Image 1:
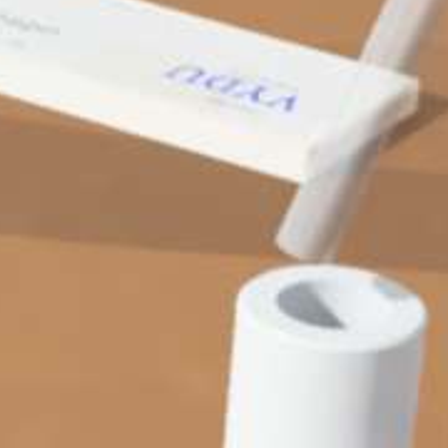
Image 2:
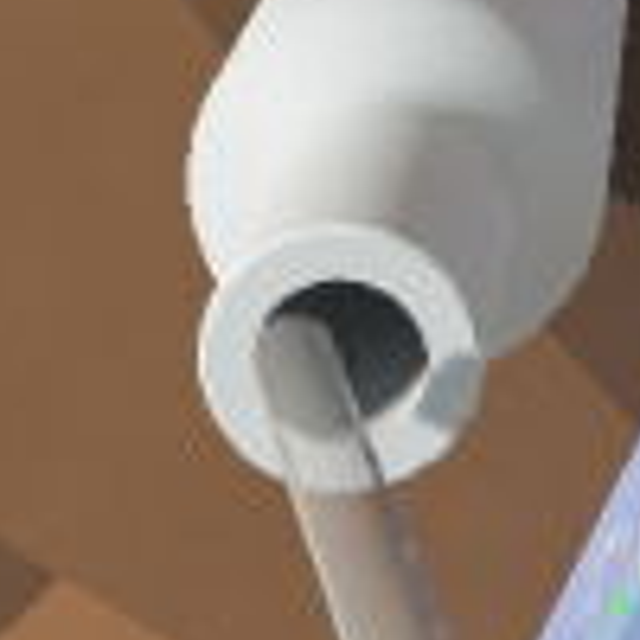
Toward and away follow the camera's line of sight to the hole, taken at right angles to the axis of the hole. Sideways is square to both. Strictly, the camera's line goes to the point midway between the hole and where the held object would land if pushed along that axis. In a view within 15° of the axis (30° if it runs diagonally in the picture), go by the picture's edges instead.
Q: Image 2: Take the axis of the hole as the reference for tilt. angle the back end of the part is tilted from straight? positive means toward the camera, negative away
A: -6.3°
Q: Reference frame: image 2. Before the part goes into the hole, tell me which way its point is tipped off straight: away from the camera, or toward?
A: Toward
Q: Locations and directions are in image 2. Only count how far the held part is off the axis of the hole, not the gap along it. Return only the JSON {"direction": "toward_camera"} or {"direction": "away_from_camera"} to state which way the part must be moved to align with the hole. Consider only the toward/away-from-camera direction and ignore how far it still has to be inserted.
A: {"direction": "away_from_camera"}
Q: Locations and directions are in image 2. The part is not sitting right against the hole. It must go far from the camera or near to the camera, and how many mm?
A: Far from the camera, by 2 mm.
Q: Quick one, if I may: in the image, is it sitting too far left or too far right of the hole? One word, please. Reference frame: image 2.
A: left
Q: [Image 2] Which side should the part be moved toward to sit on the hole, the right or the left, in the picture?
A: right
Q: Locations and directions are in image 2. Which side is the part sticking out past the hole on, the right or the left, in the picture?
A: left
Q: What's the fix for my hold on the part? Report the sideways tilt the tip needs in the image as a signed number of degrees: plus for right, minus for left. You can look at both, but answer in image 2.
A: 19.3°
